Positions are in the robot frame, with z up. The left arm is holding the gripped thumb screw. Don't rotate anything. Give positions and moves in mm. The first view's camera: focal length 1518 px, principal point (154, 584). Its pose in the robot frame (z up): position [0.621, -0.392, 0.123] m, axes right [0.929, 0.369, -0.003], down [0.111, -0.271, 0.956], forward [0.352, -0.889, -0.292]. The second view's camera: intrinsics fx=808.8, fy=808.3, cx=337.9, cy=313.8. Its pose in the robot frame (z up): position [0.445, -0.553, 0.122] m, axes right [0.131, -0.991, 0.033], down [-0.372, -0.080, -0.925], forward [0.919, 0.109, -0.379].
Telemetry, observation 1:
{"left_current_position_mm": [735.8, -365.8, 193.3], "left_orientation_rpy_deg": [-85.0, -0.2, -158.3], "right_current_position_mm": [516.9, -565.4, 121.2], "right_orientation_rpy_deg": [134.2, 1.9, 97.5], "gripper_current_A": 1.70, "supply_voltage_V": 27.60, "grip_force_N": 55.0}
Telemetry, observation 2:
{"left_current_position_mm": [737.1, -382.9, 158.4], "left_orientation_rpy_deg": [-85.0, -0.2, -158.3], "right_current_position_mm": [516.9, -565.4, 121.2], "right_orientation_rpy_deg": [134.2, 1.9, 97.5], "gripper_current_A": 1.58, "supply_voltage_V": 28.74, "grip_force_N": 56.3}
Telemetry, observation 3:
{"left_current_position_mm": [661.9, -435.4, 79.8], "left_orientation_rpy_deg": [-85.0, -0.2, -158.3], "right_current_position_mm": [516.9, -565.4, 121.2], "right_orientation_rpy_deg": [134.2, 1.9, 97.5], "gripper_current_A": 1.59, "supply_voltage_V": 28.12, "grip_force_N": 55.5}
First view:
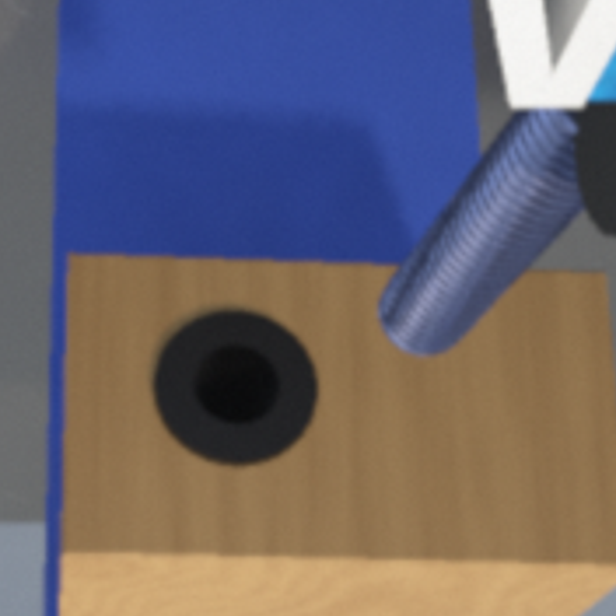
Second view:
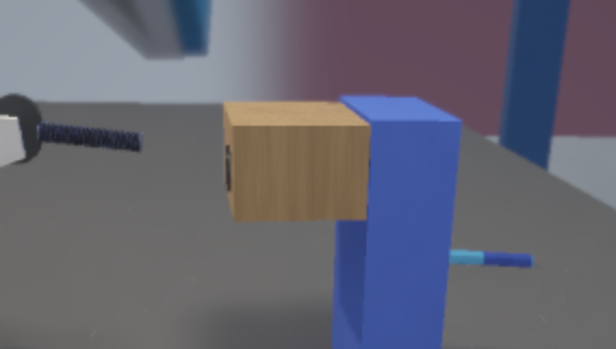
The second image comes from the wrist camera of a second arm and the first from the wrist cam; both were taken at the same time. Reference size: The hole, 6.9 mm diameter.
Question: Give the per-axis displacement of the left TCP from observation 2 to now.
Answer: [-75.2, -52.5, -78.6]
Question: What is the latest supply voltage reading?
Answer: 28.12 V
